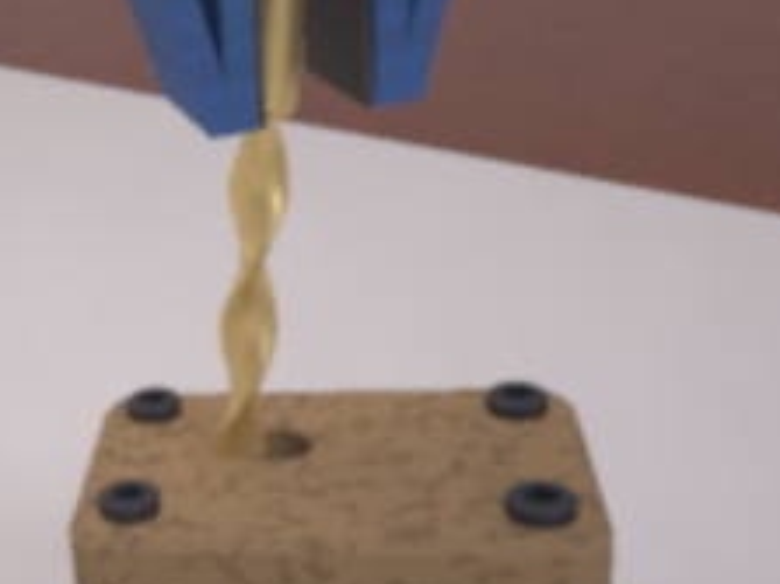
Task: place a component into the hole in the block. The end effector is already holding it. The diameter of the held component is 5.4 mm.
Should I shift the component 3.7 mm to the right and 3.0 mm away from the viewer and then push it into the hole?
Not yet. Swing the component's rear end 7° to the left and 4° toward the viewer, pivoting on its leading end. Then make that move, and push it straight in.
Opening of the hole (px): [277, 441]
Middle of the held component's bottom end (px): [238, 452]
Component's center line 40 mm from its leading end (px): [270, 27]
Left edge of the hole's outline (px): [241, 442]
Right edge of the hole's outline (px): [312, 439]
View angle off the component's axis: 66°
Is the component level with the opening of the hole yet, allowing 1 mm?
Yes
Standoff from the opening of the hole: 0.5 mm
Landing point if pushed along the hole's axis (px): [238, 457]
